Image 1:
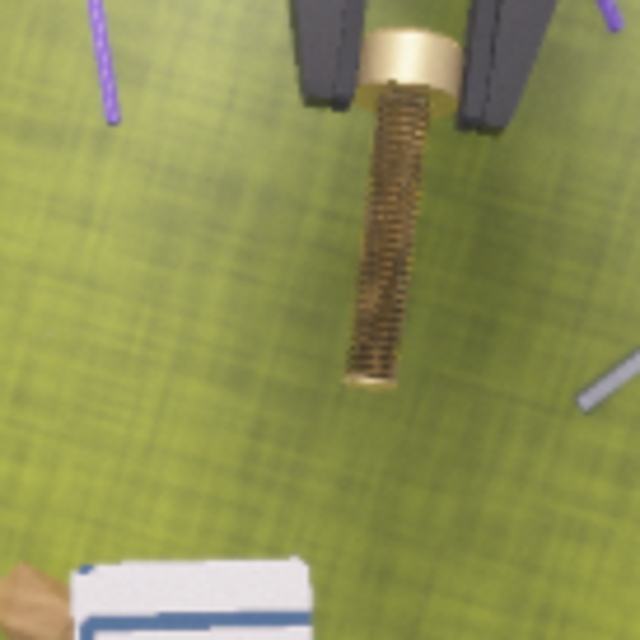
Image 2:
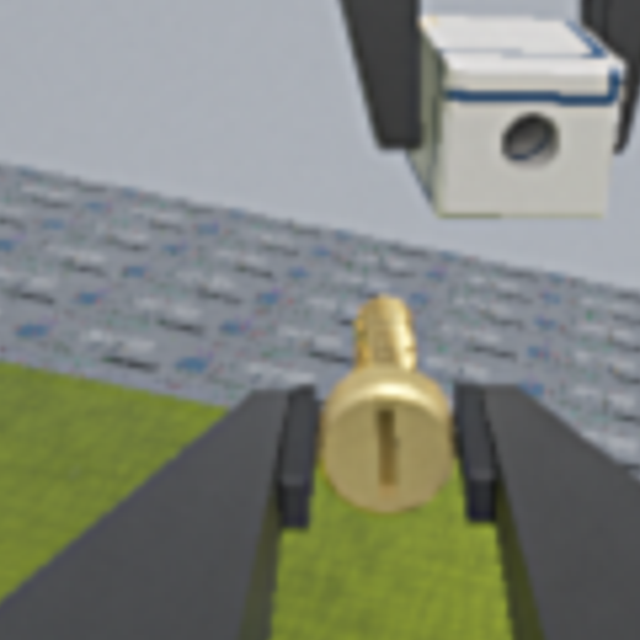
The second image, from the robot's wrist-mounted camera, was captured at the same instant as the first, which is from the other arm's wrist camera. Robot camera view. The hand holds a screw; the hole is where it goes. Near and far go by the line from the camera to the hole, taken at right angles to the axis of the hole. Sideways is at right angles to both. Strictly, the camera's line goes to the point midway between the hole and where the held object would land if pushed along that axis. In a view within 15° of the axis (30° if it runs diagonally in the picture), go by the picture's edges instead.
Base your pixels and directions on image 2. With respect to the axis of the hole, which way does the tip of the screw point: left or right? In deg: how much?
4 degrees right
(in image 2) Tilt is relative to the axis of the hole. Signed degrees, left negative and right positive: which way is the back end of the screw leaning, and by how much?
-4°
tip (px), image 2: (384, 323)
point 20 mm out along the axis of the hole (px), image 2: (576, 202)
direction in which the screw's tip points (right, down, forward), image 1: [-0.12, 0.99, 0.03]
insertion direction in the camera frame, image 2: [-0.20, -0.41, 0.89]
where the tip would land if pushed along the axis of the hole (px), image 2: (358, 249)
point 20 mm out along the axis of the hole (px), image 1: (186, 361)
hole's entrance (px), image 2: (531, 142)
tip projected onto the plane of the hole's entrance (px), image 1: (377, 578)
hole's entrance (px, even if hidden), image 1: (192, 571)
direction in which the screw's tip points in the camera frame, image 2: [-0.07, -0.30, 0.95]
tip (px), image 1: (370, 385)
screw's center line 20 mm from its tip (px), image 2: (385, 389)
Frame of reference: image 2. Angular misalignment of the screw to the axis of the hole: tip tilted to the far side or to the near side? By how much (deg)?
10 degrees to the far side
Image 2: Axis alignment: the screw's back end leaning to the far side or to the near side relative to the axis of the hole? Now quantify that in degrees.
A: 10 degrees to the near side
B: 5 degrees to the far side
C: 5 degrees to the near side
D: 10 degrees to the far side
A
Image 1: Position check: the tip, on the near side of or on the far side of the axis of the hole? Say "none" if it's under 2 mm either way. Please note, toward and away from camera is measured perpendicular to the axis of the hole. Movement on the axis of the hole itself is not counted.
far side
